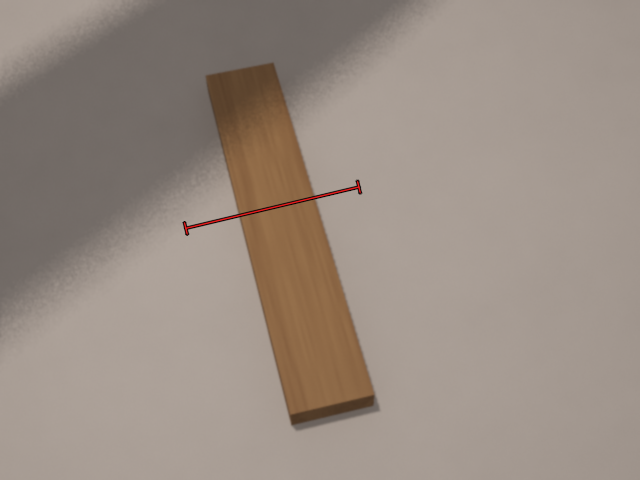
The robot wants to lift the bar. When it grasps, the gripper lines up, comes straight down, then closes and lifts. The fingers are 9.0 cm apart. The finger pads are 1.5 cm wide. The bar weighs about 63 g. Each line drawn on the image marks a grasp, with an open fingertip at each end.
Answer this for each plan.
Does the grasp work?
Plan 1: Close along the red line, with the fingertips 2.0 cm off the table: No.
